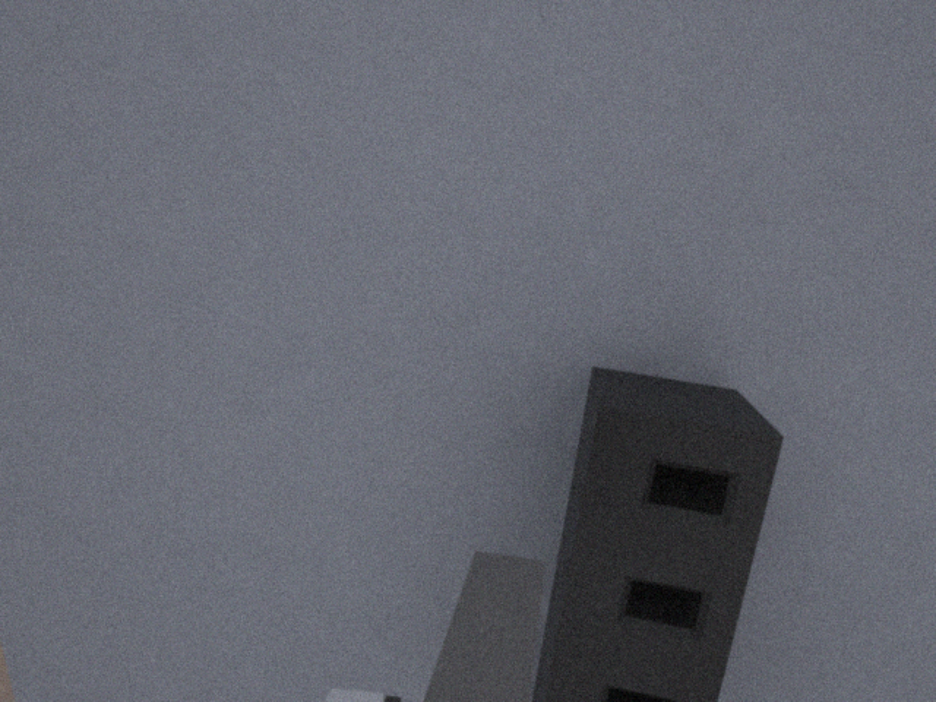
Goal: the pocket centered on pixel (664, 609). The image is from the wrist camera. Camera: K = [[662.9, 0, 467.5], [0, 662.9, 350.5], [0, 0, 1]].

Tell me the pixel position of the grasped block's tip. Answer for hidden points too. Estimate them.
(509, 571)
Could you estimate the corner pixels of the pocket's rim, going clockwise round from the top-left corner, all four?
(632, 583), (704, 598), (695, 634), (624, 619)
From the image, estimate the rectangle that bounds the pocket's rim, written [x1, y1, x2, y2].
[624, 583, 704, 634]
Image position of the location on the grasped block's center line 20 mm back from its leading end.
(496, 628)
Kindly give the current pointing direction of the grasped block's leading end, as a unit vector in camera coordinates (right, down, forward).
[0.18, -0.19, 0.97]
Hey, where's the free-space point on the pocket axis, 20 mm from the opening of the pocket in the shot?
(678, 667)
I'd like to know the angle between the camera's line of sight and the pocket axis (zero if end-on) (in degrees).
33
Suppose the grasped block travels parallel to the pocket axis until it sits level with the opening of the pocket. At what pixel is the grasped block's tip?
(513, 544)
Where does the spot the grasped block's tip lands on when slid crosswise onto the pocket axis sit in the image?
(672, 642)
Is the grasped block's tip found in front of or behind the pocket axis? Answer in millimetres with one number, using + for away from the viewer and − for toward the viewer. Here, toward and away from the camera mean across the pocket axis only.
-16.1
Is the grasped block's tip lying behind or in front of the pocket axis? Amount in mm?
16.1 mm in front
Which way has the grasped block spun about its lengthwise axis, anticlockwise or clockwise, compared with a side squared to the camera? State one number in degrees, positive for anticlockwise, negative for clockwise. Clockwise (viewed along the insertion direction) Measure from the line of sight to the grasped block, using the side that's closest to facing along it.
8
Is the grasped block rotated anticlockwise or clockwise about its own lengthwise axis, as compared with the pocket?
Anticlockwise
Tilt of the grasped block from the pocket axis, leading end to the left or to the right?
Right
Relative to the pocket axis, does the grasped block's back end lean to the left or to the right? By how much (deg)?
2° left
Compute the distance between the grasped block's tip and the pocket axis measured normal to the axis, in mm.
36.6
